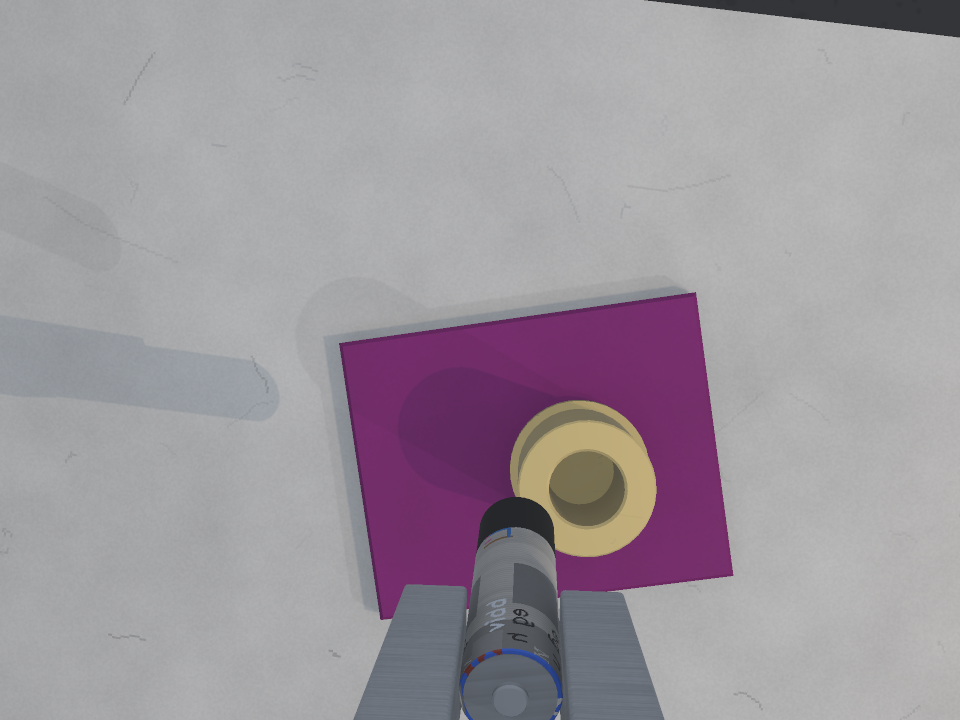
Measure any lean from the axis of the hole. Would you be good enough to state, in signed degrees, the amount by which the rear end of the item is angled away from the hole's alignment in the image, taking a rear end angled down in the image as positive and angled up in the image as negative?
+12.4°

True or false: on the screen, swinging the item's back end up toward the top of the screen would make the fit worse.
False

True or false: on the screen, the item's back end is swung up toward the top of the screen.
False

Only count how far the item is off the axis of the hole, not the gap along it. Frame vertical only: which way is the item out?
Toward the bottom

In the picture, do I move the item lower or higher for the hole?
Move it higher in the picture.

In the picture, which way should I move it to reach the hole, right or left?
right
